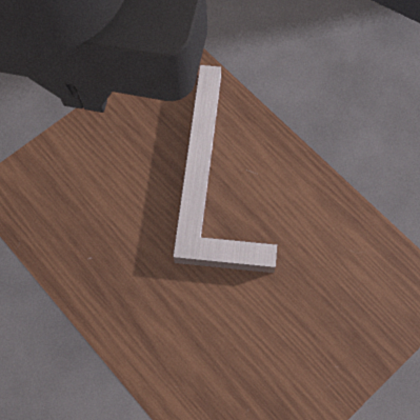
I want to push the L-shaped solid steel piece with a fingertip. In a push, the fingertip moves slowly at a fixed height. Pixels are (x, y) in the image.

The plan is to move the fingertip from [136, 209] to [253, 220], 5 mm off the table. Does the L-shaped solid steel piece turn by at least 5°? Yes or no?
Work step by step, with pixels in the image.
In the image, it goes mostly right.
The center of mass is at [208, 183].
The push's line passes below the center of mass.
Pushing right, below the center of mass, turns it counterclockwise.
Answer: Yes
